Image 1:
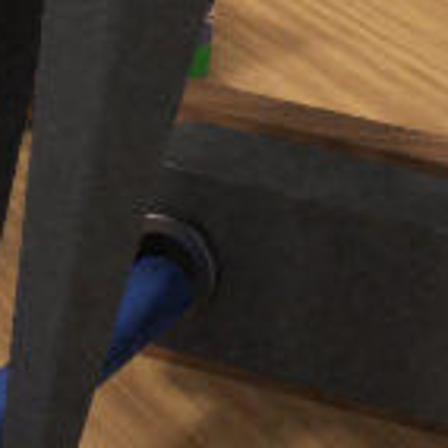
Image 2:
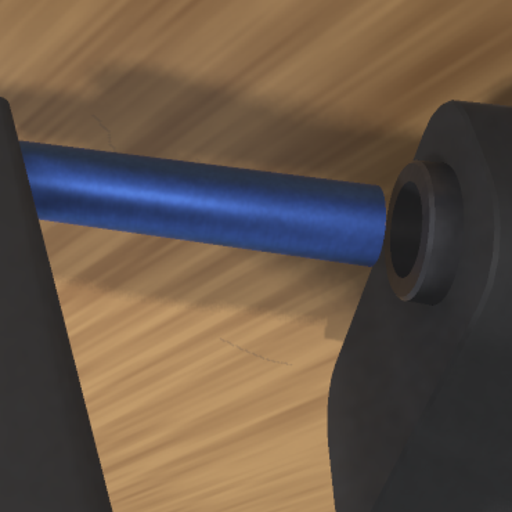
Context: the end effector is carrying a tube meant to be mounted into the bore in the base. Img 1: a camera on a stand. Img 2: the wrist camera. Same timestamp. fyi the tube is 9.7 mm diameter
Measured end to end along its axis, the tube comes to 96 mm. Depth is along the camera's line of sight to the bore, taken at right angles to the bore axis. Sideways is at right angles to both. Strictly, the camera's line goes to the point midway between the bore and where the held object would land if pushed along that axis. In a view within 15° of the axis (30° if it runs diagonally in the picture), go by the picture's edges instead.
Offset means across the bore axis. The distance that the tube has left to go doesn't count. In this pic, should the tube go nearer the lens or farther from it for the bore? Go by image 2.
Nearer
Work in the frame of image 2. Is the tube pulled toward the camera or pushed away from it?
pushed
